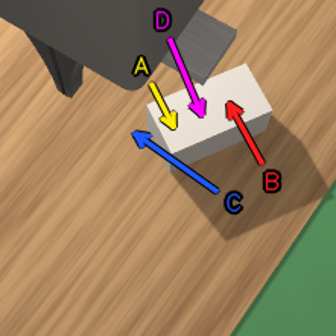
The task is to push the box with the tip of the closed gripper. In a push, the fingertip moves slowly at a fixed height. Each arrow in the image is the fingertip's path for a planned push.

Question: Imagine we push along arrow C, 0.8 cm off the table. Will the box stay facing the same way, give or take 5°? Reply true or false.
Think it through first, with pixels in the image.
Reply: The push goes from [216, 190] to [135, 134].
In the image, it goes mostly left.
The center of mass is at [207, 118]. Projected to the push's height, it's at [206, 122].
The push's line passes below the center of mass.
Pushing left, below the center of mass, turns it clockwise.
Answer: false
